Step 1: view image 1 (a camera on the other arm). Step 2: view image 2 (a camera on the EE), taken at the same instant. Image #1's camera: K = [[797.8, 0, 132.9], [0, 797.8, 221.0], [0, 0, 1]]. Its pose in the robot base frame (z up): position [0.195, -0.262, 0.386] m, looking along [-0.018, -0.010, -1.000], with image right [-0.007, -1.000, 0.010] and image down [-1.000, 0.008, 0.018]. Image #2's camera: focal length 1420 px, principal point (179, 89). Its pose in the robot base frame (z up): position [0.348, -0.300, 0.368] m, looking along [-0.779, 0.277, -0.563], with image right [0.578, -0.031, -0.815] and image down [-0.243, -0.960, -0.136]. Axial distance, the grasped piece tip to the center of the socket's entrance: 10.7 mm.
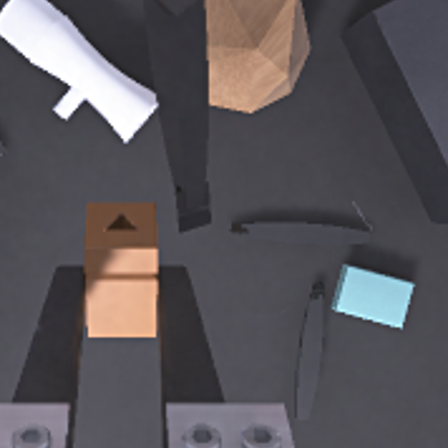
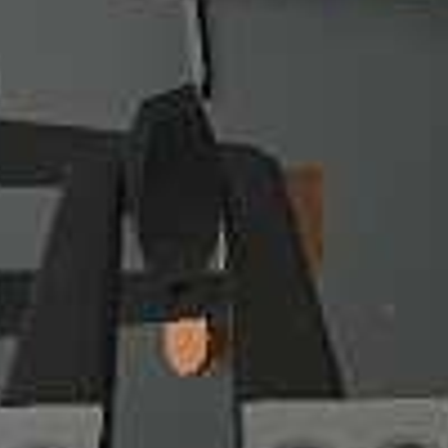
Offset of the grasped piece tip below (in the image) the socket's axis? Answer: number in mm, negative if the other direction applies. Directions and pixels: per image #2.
+11.9
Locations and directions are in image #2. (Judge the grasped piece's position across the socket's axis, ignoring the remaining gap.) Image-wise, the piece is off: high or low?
Low
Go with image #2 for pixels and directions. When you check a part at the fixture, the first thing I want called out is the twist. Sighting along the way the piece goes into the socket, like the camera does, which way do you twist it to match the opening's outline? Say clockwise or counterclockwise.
clockwise
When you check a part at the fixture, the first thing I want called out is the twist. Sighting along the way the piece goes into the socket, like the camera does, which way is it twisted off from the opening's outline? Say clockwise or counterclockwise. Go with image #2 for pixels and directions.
counterclockwise
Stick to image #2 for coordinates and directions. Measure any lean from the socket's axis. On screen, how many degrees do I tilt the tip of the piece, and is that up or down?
6°, up
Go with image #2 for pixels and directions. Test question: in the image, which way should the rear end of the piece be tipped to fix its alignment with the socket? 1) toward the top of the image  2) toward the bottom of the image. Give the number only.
2
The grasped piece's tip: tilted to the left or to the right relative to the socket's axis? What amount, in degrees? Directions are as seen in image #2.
0°
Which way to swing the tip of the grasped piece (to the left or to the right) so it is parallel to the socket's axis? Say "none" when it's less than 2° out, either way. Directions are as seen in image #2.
none
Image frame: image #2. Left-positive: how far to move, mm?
-13.8 mm
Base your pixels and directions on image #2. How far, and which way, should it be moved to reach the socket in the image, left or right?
13.8 mm right
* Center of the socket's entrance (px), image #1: (121, 223)
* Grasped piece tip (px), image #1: (191, 223)
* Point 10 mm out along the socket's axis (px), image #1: (120, 178)
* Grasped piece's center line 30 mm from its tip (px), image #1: (177, 52)
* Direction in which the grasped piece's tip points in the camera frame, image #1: [0.11, 0.80, 0.59]
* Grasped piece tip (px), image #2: (176, 285)
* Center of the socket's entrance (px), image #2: (272, 213)
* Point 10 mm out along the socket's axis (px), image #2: (276, 199)
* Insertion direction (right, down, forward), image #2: [0.01, 0.28, 0.96]
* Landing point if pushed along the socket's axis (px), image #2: (177, 296)
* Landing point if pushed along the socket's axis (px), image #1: (188, 273)
